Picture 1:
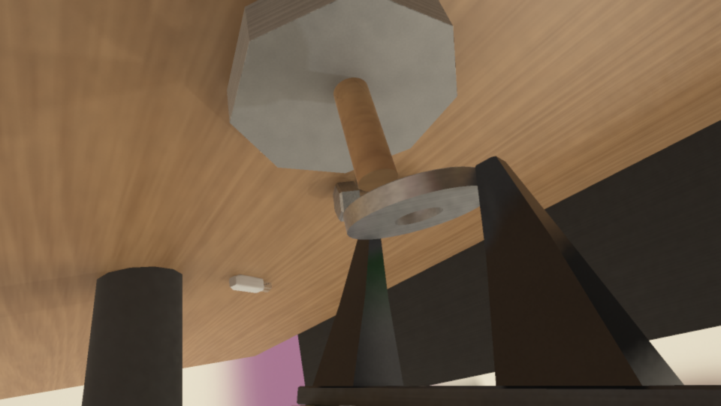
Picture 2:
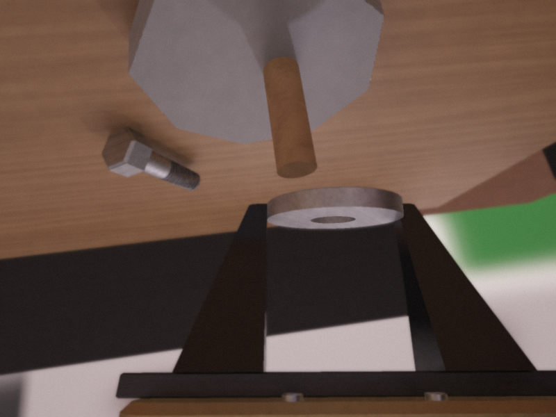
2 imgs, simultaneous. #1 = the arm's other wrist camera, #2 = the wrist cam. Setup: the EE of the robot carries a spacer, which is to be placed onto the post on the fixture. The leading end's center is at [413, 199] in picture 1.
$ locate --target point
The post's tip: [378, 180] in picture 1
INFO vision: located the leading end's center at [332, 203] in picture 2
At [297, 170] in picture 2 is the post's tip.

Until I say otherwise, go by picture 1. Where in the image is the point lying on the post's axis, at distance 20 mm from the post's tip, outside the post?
[393, 228]
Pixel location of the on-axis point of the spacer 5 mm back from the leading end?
[417, 213]
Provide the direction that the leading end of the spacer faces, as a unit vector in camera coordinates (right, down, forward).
[-0.24, -0.92, 0.30]
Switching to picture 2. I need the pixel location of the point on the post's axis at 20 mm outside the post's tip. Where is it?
[305, 220]
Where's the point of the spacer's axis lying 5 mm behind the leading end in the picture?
[332, 217]
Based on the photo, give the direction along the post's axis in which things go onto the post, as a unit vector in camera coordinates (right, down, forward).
[-0.13, -0.95, 0.29]
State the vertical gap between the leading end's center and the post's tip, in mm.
14.4 mm
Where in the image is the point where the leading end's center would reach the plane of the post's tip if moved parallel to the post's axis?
[325, 168]
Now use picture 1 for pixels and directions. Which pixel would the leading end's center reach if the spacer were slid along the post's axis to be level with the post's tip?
[401, 164]
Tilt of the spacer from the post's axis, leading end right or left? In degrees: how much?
Right, 2 deg
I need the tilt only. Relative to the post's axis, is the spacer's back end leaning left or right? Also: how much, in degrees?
Left, 2 deg
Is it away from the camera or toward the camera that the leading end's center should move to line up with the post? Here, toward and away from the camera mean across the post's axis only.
Away
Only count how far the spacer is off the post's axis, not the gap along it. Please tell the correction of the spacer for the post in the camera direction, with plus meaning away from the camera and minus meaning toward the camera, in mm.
+5.8 mm
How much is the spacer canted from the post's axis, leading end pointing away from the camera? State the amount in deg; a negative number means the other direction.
-9
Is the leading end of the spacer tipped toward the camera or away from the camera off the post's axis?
Toward
